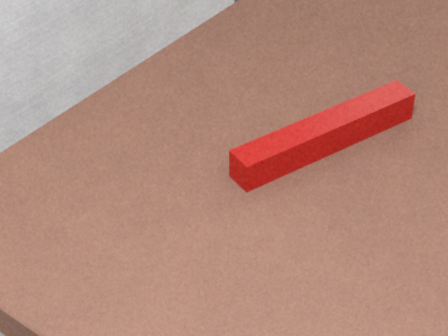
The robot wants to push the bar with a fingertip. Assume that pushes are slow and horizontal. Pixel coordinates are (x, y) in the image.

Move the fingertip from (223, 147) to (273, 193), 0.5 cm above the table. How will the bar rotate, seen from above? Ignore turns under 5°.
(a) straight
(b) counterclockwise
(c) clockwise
b
